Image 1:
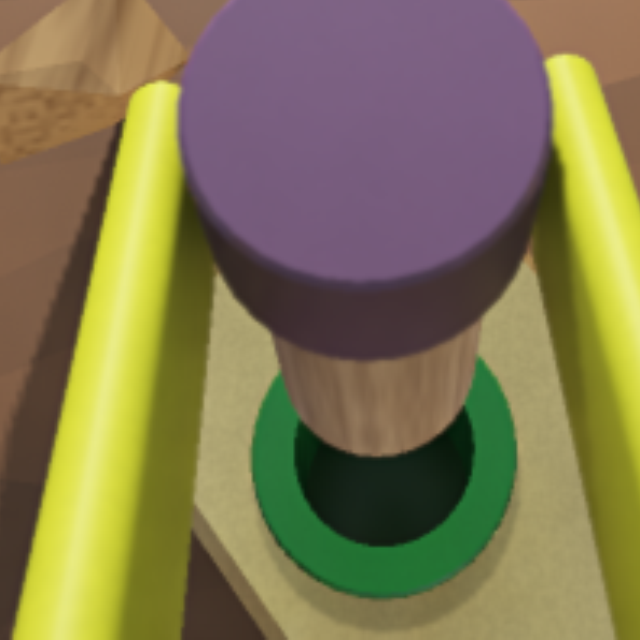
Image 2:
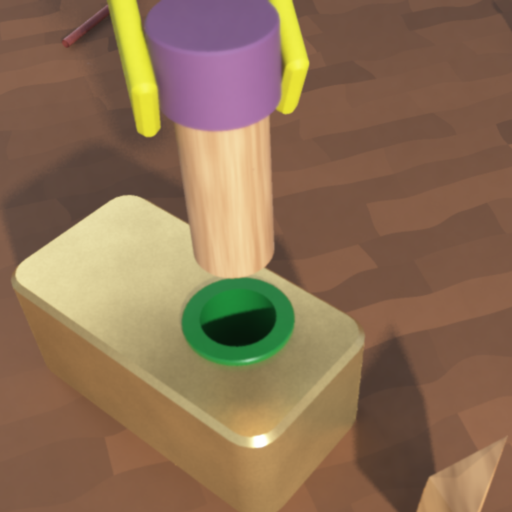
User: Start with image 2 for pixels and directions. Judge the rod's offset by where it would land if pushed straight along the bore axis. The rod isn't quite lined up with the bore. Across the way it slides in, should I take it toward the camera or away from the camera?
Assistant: away

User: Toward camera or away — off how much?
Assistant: 3.0 mm toward the camera.

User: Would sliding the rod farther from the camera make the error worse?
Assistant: No
